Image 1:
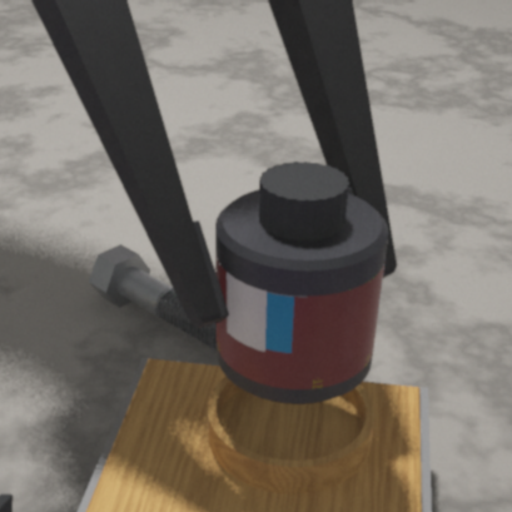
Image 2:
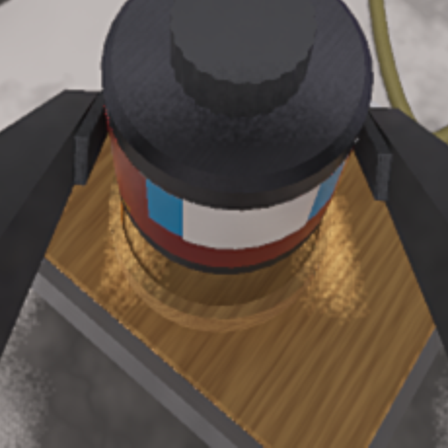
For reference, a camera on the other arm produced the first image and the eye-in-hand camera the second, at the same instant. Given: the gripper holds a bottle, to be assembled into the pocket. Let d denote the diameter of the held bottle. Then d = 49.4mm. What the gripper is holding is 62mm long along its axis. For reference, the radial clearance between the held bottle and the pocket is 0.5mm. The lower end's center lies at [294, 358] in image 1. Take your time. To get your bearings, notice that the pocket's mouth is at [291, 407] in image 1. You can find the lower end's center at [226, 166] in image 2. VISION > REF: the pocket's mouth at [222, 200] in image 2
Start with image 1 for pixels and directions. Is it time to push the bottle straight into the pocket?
Yes. It's lined up and straight, so guide it straight in.
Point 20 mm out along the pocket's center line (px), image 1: [294, 360]
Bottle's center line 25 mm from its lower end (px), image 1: [297, 292]
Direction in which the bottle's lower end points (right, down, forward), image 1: [-0.02, 0.79, 0.62]
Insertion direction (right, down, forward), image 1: [-0.03, 0.78, 0.62]
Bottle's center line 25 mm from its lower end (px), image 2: [232, 117]
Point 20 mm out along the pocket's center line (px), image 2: [226, 167]
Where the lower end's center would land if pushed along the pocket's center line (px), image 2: [222, 200]
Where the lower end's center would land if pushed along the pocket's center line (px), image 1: [291, 407]

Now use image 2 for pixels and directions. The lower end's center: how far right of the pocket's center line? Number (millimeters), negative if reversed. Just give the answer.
0.0
